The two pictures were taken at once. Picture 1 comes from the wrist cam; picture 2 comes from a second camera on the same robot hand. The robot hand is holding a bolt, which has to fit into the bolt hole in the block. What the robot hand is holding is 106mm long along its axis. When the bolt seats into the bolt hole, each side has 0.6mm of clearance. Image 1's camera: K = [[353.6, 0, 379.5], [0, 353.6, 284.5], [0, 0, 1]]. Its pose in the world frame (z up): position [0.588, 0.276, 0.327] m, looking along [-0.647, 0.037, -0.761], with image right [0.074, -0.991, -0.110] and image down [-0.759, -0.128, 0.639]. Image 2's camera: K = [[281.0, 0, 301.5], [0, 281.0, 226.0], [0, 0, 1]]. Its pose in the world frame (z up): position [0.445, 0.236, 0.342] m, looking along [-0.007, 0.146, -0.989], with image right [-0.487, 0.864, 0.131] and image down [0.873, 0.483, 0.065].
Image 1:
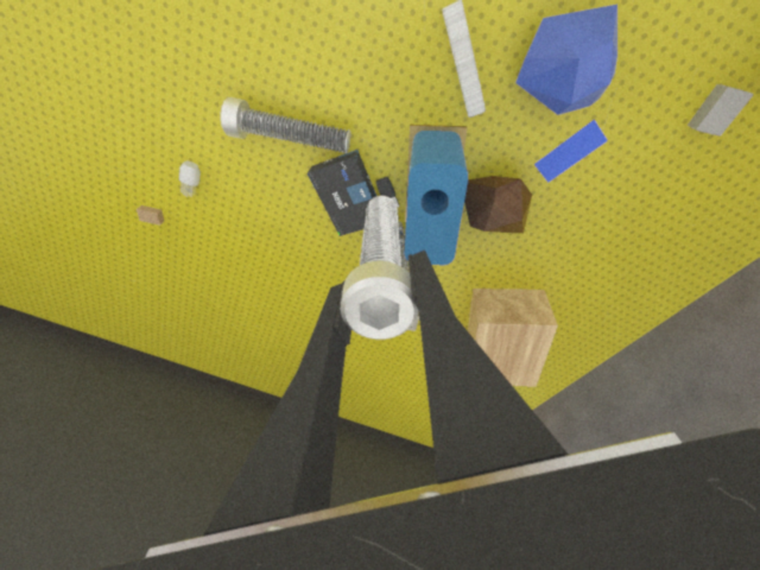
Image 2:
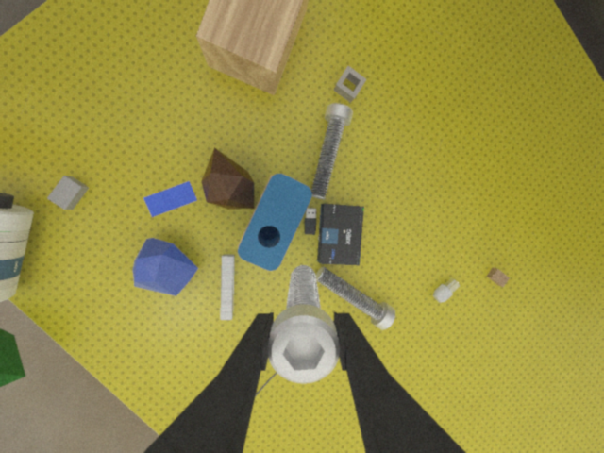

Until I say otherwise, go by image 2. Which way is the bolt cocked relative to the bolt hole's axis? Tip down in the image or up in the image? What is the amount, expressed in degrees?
Up, 3.3°

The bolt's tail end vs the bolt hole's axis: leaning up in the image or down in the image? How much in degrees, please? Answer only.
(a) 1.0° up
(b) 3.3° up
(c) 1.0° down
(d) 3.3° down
d

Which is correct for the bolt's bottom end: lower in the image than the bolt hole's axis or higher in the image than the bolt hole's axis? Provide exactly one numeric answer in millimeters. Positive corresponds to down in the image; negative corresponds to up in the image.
28

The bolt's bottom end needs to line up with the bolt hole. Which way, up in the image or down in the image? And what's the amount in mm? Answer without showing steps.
Up, 28 mm
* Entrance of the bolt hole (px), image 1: (434, 202)
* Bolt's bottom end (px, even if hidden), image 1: (381, 210)
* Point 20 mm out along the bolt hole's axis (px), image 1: (435, 215)
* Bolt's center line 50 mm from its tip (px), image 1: (380, 246)
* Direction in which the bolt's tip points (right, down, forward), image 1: [0.01, -0.56, 0.83]
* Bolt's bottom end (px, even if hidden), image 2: (303, 276)
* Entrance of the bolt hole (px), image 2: (269, 236)
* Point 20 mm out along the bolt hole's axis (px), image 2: (269, 239)
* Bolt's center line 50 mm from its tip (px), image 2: (303, 301)
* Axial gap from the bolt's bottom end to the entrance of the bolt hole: 43 mm
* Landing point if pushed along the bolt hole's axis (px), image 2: (297, 265)
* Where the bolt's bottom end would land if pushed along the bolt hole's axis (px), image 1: (387, 182)

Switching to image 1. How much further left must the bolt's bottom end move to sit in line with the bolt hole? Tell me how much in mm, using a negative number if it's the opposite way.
-36

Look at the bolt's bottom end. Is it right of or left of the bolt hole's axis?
Left
